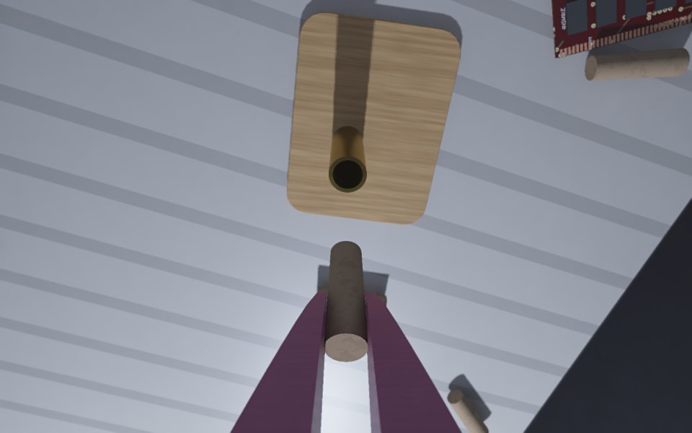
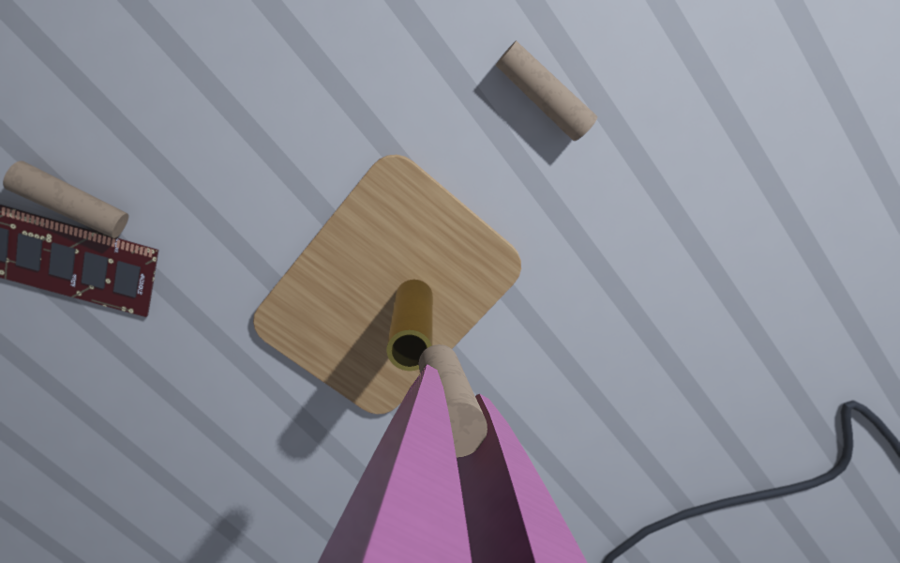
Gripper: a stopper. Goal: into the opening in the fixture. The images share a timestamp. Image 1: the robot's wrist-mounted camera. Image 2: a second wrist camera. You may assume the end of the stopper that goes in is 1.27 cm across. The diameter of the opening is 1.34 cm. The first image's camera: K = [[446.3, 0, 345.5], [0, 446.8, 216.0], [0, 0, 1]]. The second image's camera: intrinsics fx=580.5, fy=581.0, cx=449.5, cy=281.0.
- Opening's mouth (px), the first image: (347,174)
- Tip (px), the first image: (346,253)
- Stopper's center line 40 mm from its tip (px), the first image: (345,336)
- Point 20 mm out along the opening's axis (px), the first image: (347,191)
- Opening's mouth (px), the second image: (409,350)
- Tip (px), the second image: (438,363)
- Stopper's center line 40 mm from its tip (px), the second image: (455,421)
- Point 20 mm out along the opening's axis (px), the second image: (407,378)
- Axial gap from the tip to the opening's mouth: 37.3 mm
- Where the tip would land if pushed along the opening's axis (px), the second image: (437,313)
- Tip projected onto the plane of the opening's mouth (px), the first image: (346,212)

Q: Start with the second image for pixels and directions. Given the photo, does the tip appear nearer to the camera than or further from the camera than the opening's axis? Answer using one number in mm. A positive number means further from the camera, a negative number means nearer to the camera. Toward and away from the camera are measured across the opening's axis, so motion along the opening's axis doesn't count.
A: -15.4

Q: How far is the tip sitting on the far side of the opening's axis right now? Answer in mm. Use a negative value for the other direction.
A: -15.4

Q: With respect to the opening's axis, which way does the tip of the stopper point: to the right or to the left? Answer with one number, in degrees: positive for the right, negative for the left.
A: -5

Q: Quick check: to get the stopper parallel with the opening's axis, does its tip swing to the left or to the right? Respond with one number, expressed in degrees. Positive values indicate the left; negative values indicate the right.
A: -5

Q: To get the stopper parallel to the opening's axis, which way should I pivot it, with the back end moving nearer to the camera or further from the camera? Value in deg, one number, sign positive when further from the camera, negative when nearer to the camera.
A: 9

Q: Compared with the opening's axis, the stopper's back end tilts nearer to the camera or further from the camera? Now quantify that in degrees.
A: Nearer, 9°
